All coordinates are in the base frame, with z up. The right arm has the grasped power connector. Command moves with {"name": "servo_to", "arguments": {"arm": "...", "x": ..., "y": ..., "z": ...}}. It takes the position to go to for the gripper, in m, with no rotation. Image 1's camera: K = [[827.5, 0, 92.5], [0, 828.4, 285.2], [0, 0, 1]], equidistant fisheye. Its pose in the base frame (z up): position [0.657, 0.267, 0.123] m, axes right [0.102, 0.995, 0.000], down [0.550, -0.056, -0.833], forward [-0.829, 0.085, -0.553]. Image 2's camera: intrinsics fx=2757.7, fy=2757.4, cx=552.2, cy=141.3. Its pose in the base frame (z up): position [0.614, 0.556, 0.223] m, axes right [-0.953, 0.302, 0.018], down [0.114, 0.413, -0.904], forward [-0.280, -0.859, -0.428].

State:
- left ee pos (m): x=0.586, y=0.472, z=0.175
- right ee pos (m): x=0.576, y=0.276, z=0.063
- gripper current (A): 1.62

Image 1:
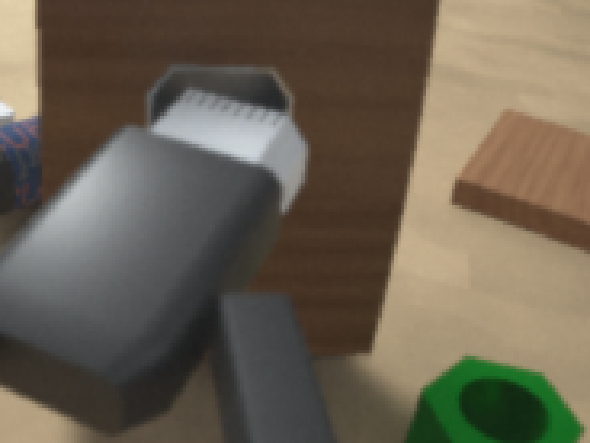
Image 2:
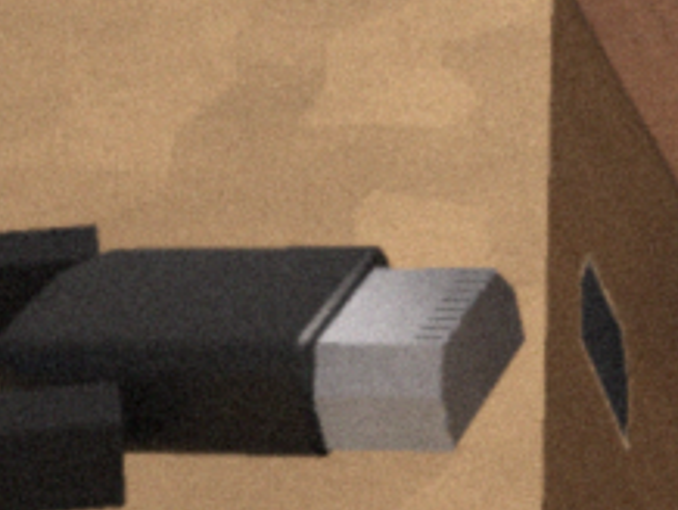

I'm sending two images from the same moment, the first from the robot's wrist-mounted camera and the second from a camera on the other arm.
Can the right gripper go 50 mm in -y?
{"name": "servo_to", "arguments": {"arm": "right", "x": 0.576, "y": 0.226, "z": 0.063}}
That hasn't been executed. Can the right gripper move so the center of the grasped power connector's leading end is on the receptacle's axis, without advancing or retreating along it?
{"name": "servo_to", "arguments": {"arm": "right", "x": 0.576, "y": 0.275, "z": 0.062}}
